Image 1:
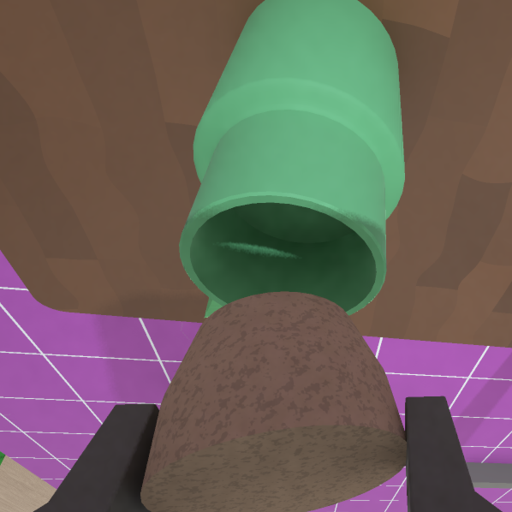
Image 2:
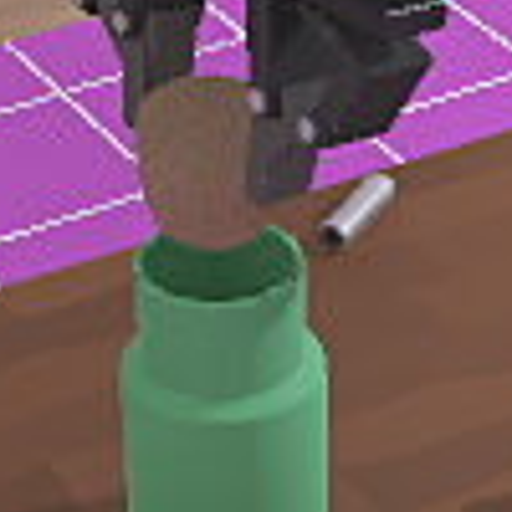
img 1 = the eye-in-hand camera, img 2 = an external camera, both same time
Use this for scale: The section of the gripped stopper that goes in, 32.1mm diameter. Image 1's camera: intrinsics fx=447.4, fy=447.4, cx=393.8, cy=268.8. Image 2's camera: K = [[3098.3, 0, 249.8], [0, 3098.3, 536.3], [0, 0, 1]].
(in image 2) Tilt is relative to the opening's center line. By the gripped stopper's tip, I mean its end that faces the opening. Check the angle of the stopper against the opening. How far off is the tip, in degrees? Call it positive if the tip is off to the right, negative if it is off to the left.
-7°
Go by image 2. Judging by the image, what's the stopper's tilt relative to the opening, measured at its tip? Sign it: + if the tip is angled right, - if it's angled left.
-7°
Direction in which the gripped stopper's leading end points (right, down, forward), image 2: [-0.10, 0.69, 0.71]
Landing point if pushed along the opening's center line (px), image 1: (288, 278)
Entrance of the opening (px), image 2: (218, 260)
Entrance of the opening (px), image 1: (286, 271)
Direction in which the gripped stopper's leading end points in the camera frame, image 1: [-0.21, -0.74, 0.64]
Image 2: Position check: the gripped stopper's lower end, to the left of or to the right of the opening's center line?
Left
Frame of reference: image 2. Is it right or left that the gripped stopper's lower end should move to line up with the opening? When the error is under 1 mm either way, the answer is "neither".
Right
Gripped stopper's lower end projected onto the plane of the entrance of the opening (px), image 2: (211, 263)
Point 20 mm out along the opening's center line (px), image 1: (268, 372)
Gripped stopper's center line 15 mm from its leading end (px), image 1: (283, 427)
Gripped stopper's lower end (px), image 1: (278, 339)
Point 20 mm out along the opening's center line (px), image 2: (215, 178)
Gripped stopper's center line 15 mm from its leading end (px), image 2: (215, 154)
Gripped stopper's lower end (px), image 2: (208, 211)
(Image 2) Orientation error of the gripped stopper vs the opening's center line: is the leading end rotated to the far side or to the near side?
Far side
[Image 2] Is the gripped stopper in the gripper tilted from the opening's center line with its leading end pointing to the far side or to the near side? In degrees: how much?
9 degrees to the far side
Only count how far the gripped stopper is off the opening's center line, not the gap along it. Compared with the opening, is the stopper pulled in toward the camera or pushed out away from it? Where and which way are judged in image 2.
Pulled in
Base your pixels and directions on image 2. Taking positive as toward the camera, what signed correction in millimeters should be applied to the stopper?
-1.3 mm
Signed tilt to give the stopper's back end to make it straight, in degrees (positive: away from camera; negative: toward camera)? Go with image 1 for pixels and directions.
+3°
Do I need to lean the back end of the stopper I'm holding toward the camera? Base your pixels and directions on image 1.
No.
